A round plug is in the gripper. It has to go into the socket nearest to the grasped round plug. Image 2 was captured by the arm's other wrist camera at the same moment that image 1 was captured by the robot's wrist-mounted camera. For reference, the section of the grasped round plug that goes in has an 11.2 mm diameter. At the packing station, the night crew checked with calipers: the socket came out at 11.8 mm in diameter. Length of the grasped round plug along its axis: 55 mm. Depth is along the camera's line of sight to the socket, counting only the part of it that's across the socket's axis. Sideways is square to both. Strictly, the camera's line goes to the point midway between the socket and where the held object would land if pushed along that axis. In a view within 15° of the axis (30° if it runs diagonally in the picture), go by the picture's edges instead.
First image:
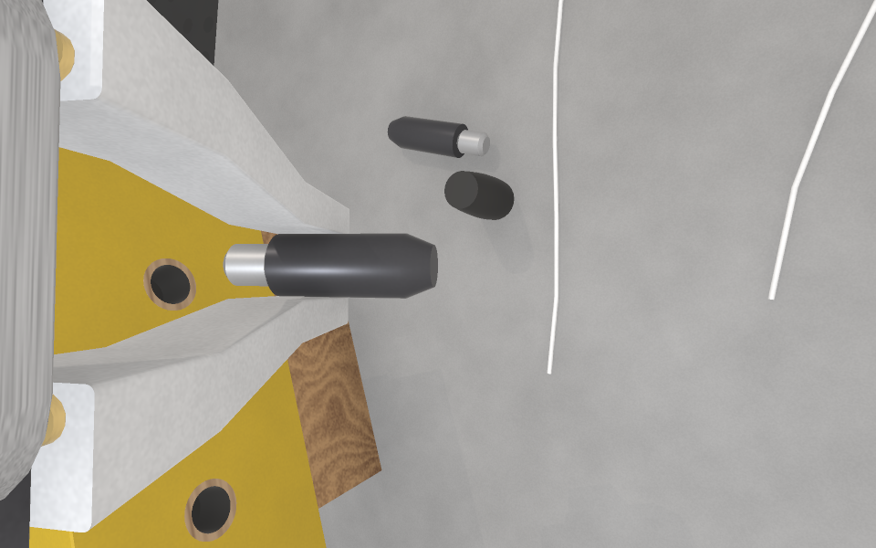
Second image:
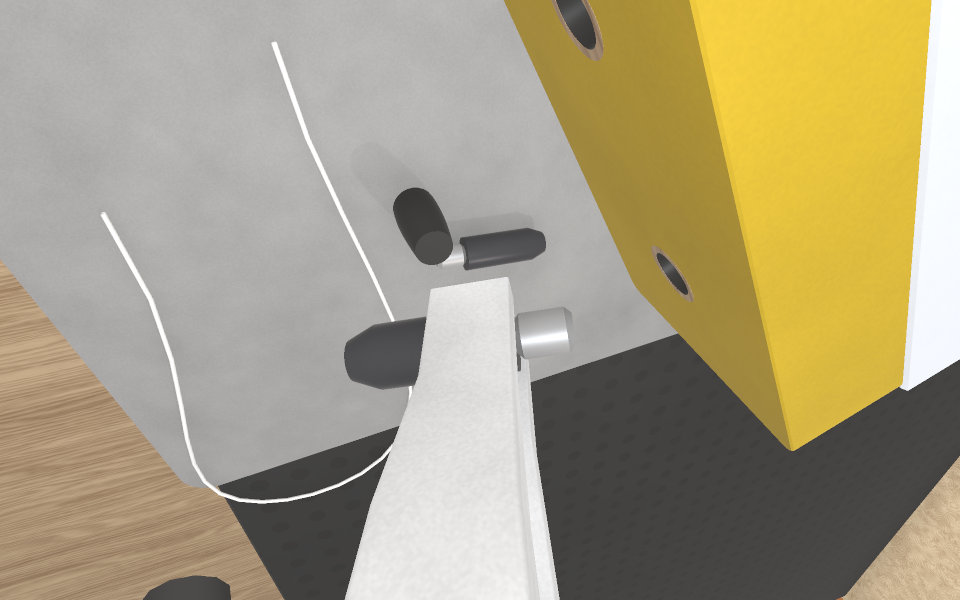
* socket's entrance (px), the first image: [171, 284]
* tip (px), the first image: [231, 264]
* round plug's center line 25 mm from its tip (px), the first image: [320, 265]
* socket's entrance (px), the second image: [671, 273]
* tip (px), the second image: [574, 328]
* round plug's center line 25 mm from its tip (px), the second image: [470, 343]
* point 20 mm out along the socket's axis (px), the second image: [599, 321]
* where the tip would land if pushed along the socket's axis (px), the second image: [668, 267]
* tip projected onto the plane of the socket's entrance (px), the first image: [175, 289]
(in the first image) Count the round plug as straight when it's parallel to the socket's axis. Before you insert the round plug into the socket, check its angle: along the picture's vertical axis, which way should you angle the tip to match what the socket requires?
Down
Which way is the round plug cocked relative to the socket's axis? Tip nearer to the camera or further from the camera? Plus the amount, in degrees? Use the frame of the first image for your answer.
nearer, 13.4°
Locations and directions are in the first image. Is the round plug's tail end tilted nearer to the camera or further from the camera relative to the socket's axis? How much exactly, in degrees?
further, 13.4°
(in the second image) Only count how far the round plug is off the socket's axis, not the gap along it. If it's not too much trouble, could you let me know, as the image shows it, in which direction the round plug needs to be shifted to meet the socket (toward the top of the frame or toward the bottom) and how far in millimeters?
Toward the bottom of the frame, 1.7 mm
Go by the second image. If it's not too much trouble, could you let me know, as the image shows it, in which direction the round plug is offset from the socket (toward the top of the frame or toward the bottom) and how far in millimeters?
Toward the top of the frame, 1.7 mm
